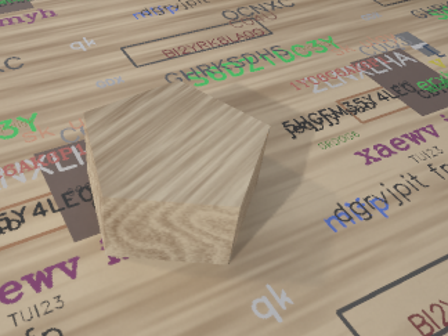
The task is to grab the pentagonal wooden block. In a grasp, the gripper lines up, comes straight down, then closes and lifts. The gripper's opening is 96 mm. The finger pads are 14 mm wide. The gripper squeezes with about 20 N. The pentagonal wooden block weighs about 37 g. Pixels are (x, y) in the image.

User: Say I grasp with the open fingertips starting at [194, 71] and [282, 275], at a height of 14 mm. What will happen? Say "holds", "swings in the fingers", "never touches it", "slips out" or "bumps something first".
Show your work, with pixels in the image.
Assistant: Way in: clear.
The fingers overlap it by 12 mm from their tips.
They meet a corner or a slope.
That's too steep for friction to hold.
Answer: slips out
